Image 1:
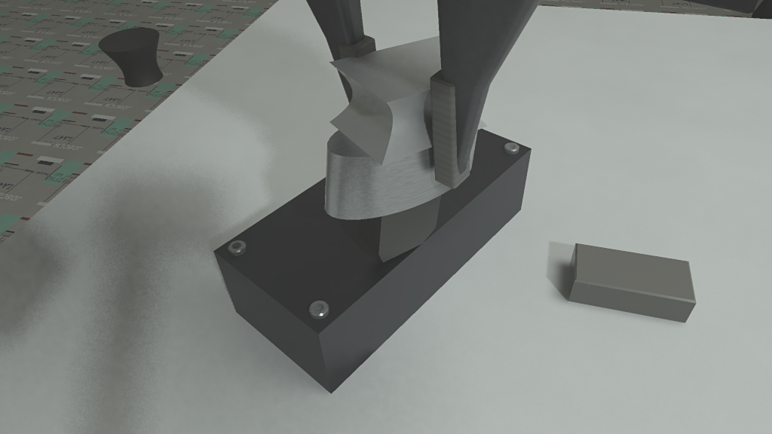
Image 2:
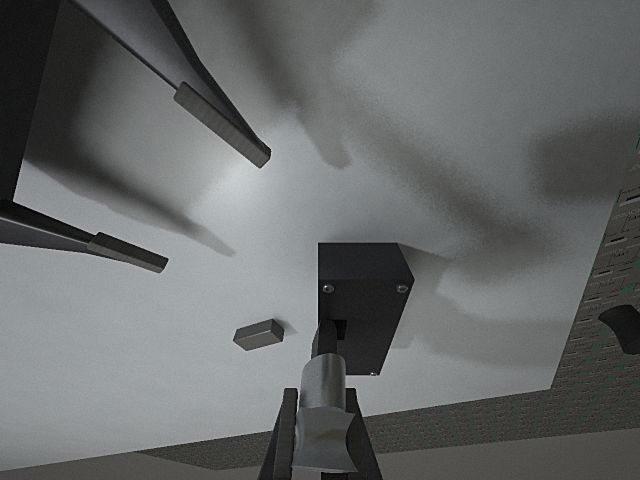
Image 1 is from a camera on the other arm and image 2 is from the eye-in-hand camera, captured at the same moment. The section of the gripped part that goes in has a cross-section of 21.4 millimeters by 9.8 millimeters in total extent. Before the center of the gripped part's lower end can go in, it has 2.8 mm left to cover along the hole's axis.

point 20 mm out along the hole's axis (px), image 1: (396, 176)
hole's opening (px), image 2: (336, 331)

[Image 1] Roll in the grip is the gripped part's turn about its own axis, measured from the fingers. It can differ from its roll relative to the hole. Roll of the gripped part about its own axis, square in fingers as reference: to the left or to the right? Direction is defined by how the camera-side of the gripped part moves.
left

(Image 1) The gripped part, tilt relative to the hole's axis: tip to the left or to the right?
left

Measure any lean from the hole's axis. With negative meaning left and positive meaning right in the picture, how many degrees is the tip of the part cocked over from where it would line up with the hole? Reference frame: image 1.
-6.1°

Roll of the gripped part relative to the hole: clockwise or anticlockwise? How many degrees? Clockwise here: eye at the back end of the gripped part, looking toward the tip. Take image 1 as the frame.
11.5 degrees clockwise
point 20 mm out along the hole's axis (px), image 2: (338, 364)
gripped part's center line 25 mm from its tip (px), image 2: (322, 373)
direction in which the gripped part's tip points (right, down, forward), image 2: [0.06, -0.66, 0.75]
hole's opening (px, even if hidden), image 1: (398, 224)
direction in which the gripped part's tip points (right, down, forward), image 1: [-0.07, 0.76, 0.65]

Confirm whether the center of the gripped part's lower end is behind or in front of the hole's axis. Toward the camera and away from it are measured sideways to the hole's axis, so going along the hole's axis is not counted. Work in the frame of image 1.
in front

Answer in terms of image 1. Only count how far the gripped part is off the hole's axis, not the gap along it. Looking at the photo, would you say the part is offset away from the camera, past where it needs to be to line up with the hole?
No
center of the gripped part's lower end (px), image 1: (396, 246)
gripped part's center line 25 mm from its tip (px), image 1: (403, 180)
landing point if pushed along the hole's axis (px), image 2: (324, 321)
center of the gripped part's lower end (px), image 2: (324, 326)

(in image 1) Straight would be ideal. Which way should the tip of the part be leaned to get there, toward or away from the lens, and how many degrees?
Away from the lens, 1.6°

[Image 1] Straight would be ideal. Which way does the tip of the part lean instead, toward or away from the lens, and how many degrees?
Toward the lens, 1.6°
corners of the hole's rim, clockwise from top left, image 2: (327, 320), (347, 320), (344, 340), (326, 340)
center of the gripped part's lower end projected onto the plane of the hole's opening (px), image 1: (396, 252)

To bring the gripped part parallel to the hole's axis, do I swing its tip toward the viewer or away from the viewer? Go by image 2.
away

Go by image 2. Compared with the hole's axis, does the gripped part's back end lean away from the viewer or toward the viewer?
away
